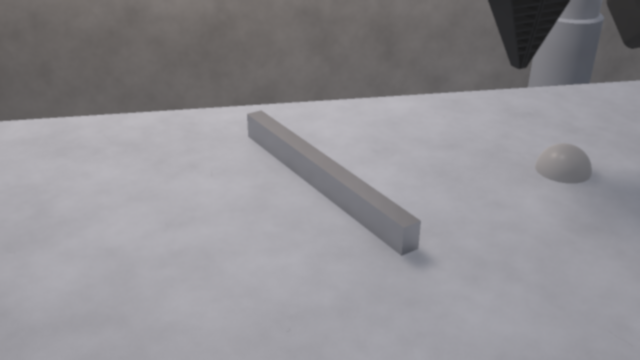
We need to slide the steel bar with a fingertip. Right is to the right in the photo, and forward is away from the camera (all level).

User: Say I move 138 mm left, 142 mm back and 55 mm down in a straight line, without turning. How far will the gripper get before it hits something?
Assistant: All the way
